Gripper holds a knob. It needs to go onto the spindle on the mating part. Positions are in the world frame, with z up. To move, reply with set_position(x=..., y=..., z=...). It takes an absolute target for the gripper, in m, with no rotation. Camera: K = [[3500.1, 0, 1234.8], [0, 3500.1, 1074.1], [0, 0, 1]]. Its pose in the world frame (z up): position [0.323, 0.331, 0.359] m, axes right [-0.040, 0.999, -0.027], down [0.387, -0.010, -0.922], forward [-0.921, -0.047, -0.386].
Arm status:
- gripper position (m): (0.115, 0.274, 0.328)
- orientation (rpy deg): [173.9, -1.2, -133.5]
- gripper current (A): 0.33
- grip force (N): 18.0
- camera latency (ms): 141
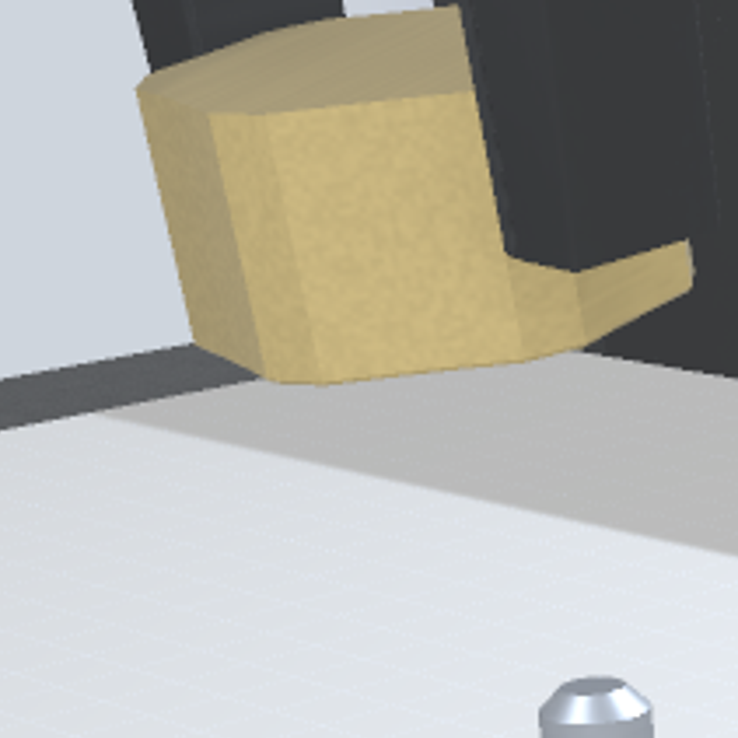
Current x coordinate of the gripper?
0.115 m
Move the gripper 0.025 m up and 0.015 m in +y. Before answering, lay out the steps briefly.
Now at (0.115, 0.274, 0.328)
Move by (0.000, 0.015, 0.025)
x: 0.115 + 0.000 = 0.115
y: 0.274 + 0.015 = 0.289
z: 0.328 + 0.025 = 0.353
Answer: set_position(x=0.115, y=0.289, z=0.353)
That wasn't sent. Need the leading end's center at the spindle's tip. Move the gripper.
set_position(x=0.123, y=0.282, z=0.307)
